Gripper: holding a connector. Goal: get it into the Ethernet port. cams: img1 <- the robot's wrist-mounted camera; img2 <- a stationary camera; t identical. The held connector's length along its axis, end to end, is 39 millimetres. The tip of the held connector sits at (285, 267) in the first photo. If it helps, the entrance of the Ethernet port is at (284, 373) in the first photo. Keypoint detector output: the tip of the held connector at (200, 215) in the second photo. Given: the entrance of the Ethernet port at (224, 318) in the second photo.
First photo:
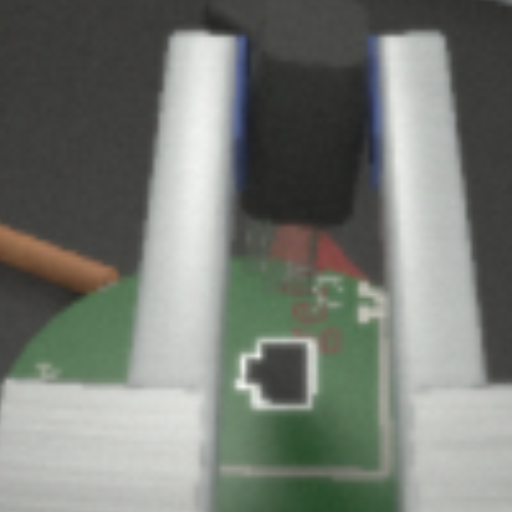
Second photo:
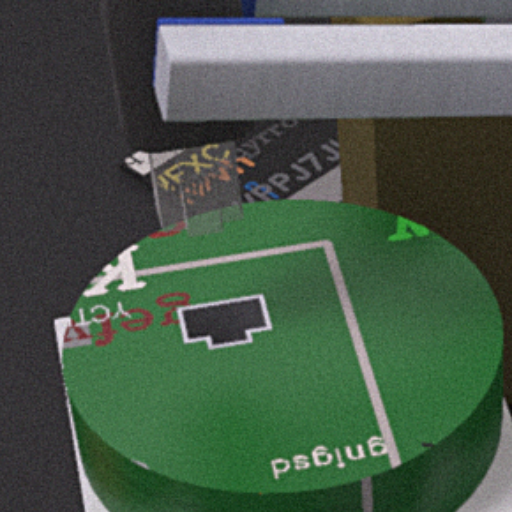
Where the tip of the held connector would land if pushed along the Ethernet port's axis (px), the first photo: (286, 365)
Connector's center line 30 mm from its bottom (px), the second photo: (173, 25)
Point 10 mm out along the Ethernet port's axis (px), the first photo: (284, 325)
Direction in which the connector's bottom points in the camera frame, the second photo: [0.04, 0.75, 0.66]

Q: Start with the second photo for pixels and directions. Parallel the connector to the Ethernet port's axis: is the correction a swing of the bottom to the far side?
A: Yes

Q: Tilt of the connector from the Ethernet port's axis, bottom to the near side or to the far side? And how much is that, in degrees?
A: Near side, 5°
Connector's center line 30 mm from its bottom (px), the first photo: (307, 89)

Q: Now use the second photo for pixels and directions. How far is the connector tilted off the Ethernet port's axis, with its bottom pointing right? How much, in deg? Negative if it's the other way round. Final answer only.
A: 1
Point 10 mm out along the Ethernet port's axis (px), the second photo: (217, 267)
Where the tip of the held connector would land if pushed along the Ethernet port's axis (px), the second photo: (213, 319)
